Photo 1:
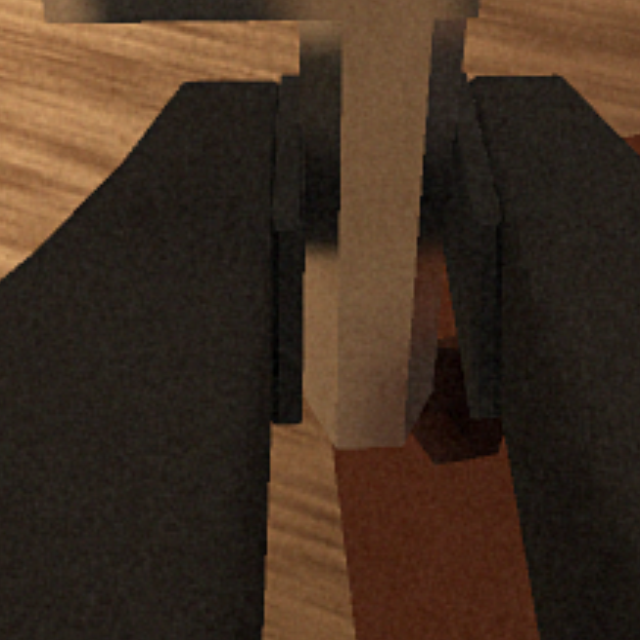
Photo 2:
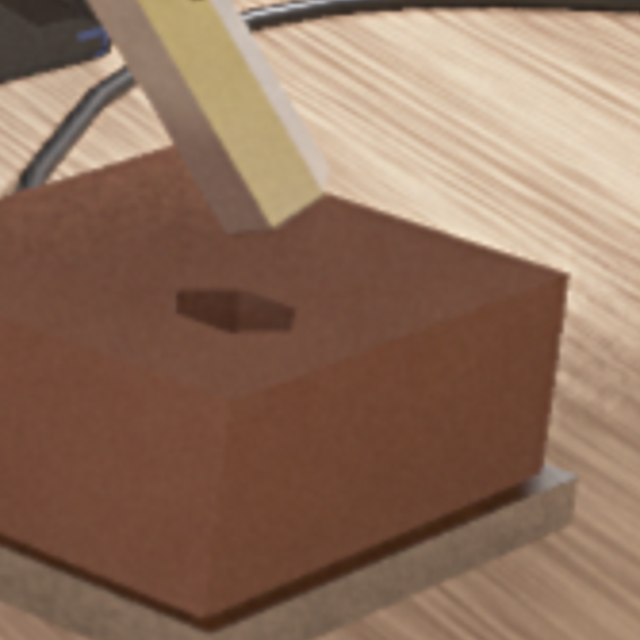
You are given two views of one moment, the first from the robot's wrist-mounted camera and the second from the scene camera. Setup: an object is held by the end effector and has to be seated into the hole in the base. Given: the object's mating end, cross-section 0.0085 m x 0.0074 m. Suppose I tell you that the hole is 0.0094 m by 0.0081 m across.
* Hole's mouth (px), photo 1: (456, 397)
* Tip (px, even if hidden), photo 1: (367, 396)
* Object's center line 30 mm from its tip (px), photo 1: (378, 124)
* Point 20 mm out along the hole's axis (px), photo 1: (341, 392)
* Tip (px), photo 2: (281, 206)
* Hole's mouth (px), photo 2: (234, 310)
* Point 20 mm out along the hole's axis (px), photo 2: (267, 37)
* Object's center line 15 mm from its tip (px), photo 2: (174, 25)
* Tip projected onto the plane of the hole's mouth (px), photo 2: (267, 324)
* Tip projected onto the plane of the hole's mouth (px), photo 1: (415, 398)
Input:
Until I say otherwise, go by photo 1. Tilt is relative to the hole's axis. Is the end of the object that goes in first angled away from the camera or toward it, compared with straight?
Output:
away
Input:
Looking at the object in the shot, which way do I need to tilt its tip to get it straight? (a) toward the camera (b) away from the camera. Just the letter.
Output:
a
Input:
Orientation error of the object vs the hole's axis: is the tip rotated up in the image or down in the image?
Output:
Down
